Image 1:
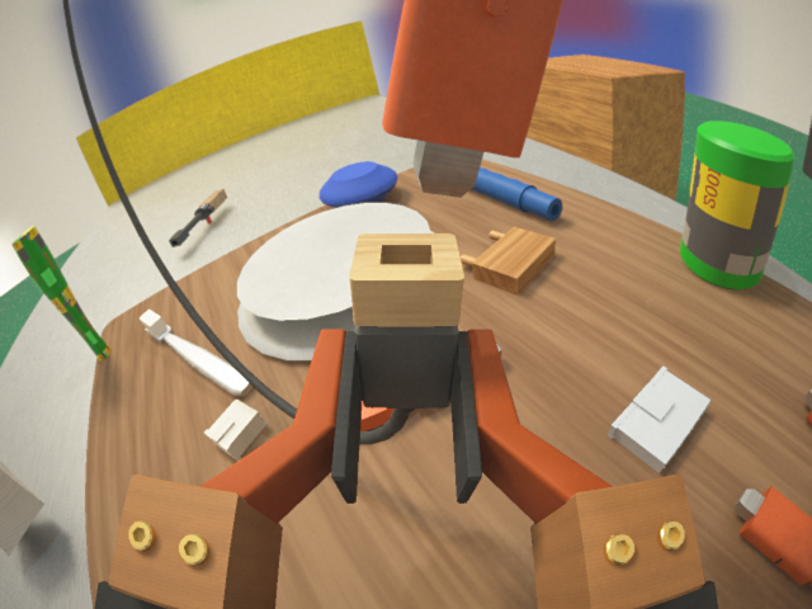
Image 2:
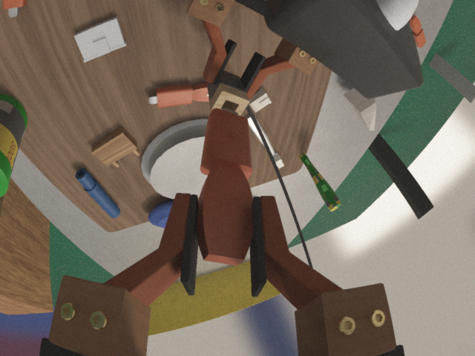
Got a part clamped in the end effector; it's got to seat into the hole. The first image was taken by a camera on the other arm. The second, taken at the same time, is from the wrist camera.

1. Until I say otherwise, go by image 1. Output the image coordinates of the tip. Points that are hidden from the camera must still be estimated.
[439, 189]
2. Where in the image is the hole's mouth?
[406, 254]
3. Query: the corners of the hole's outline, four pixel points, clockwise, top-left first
[381, 245], [431, 245], [433, 264], [379, 264]
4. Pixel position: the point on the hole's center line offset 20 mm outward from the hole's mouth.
[406, 121]
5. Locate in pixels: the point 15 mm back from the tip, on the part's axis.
[465, 77]
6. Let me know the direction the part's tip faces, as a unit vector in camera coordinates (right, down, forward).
[-0.18, 0.79, 0.59]
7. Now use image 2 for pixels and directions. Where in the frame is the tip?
[228, 112]
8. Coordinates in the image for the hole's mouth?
[229, 106]
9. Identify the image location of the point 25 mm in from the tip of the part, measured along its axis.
[227, 147]
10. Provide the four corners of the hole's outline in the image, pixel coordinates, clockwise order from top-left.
[226, 99], [239, 104], [233, 113], [220, 108]
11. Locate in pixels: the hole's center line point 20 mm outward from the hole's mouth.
[236, 131]
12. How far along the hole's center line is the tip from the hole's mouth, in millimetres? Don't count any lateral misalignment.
11.4 mm
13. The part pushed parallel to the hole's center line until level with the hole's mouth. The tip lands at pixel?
[225, 99]
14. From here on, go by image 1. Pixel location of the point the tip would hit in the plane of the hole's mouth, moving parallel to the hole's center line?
[436, 264]
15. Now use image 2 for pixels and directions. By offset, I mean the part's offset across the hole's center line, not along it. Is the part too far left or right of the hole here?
left
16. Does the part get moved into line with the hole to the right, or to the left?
right
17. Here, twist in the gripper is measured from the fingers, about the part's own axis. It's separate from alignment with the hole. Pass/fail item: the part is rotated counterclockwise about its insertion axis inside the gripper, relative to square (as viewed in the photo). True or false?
False
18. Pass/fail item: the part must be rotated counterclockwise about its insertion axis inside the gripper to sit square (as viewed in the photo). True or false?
True
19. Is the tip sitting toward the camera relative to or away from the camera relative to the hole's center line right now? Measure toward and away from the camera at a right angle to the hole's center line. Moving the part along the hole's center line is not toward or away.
Toward
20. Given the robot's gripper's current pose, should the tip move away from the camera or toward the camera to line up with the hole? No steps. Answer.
Away
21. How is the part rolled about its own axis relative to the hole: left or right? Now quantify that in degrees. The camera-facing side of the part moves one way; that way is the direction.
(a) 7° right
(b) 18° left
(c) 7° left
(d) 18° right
c
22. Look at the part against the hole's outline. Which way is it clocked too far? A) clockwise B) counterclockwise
B
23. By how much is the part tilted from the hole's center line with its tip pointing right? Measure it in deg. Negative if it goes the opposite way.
+8
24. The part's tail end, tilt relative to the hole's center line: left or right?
Left
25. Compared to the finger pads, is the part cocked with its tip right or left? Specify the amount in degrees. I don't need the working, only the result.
0°
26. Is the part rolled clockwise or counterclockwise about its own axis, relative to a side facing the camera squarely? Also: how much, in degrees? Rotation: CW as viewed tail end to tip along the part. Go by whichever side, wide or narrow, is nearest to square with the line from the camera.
19° clockwise
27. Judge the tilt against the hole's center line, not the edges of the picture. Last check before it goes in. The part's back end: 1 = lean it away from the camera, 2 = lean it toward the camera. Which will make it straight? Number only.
1
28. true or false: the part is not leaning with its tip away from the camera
false
